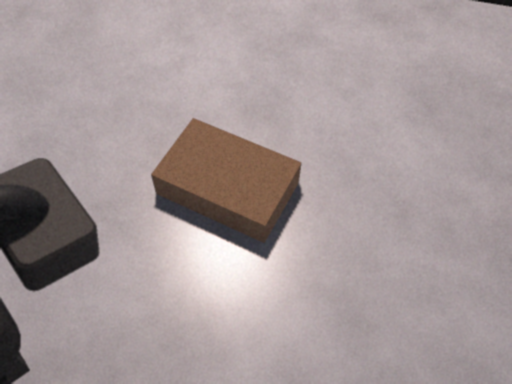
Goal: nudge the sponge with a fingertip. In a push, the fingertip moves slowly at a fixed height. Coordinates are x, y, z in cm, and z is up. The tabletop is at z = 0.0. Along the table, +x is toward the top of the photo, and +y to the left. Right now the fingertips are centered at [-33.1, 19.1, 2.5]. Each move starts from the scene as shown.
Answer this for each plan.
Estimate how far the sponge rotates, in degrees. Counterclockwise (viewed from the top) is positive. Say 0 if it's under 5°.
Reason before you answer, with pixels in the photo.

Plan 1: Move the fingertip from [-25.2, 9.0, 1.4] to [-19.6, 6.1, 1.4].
Center of mass: [227, 178]
Path: [190, 260] to [233, 192]
Looking along the push, its line passes 1.0 cm right of the center of mass.
Pushing on the right turns it counterclockwise.
Answer: 11

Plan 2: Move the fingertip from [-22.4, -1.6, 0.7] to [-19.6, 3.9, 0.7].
Center of mass: [227, 178]
Path: [336, 229] to [261, 197]
The line of the push goes through the center of mass.
That leaves almost no lever to turn it.
Answer: 0
